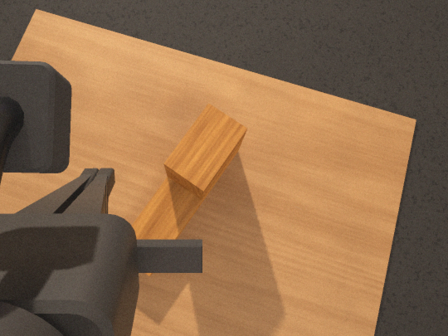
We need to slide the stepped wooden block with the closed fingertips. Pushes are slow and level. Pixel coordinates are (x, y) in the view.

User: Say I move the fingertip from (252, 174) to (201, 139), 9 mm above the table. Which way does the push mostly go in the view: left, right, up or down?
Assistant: left

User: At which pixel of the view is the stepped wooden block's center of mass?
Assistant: (192, 175)

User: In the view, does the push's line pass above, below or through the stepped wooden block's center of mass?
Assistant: Above it

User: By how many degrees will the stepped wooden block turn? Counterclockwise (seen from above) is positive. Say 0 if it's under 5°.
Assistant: 30
